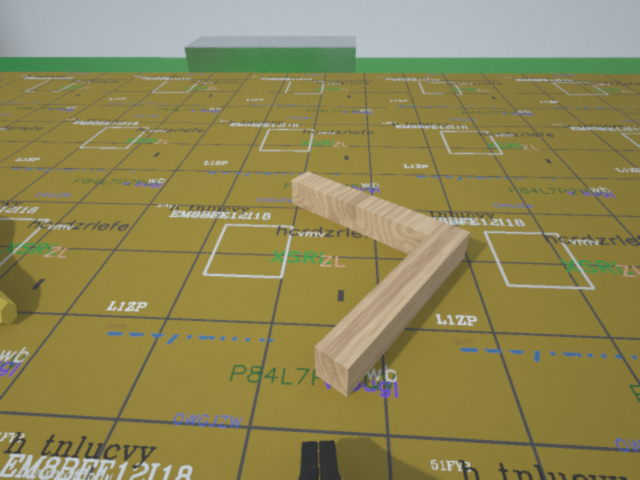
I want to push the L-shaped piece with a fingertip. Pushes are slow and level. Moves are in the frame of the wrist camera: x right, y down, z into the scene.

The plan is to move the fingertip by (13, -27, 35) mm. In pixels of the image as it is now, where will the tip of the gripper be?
(350, 341)

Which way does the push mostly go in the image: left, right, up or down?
up

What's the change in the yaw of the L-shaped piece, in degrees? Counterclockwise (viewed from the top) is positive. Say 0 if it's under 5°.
0

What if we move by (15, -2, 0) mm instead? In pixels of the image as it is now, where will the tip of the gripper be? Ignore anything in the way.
(365, 446)

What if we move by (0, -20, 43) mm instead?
(318, 352)

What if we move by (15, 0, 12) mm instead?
(362, 434)
